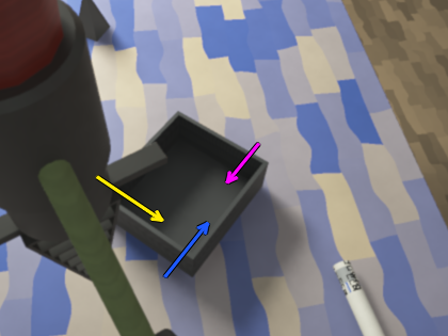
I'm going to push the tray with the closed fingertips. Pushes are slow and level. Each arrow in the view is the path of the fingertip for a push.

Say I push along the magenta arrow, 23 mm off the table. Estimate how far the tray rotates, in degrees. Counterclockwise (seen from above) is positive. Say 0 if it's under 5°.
-14
